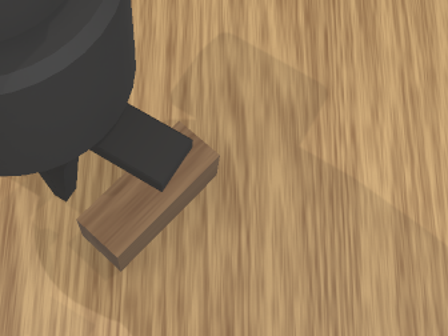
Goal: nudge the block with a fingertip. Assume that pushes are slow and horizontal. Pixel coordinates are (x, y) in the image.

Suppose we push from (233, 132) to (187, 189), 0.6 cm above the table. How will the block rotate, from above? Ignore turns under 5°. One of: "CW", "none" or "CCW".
CW
